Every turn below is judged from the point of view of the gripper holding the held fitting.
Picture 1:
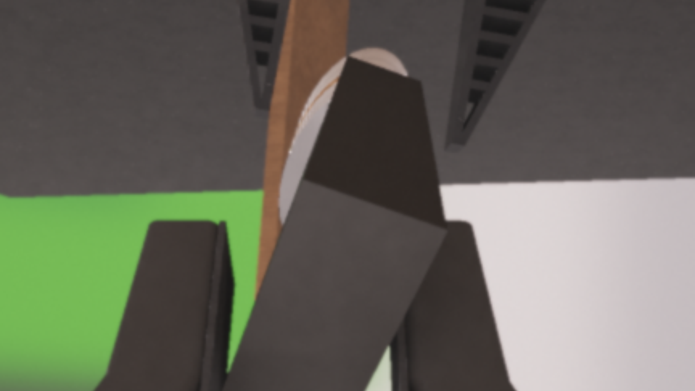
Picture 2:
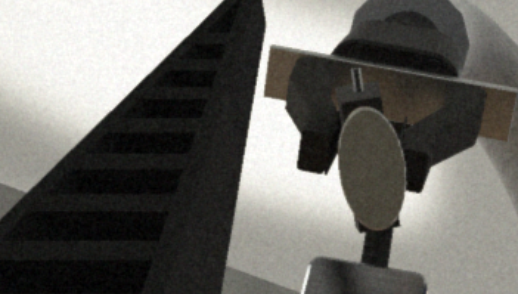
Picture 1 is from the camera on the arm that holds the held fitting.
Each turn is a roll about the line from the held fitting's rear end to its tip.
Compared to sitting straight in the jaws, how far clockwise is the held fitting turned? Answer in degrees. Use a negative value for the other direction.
19

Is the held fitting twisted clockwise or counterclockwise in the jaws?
clockwise
